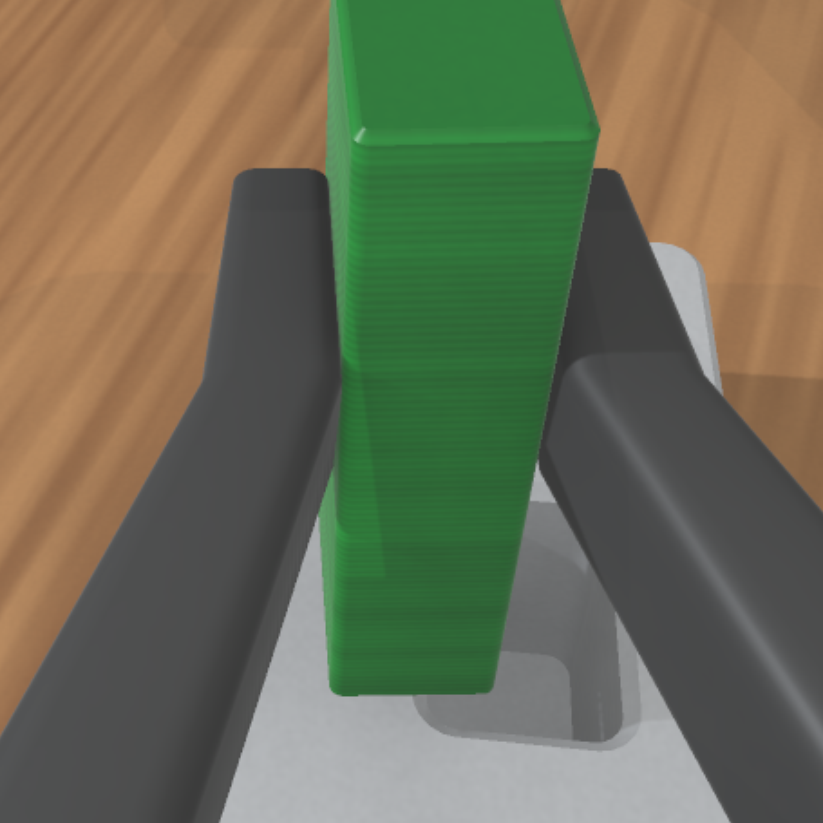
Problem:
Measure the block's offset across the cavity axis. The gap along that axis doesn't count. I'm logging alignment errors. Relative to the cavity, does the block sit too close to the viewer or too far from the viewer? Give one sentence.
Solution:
It sits too close to the viewer.
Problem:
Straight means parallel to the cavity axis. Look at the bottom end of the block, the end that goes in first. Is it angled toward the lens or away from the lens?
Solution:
toward
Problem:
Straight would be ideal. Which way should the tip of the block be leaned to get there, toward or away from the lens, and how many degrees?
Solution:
Away from the lens, 2.9°
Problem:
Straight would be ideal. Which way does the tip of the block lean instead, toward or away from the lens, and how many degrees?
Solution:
Toward the lens, 2.9°
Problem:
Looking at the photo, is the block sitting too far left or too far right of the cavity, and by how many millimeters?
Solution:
Too far left, 10 mm
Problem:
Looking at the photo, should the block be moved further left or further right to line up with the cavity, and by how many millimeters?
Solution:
Further right, 10 mm
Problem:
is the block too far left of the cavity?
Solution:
yes
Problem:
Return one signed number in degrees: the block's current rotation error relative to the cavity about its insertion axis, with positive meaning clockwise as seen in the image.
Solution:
-7.3
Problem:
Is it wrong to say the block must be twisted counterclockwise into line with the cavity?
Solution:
Yes
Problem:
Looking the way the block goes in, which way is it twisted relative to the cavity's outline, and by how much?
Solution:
Counterclockwise, 7.3°
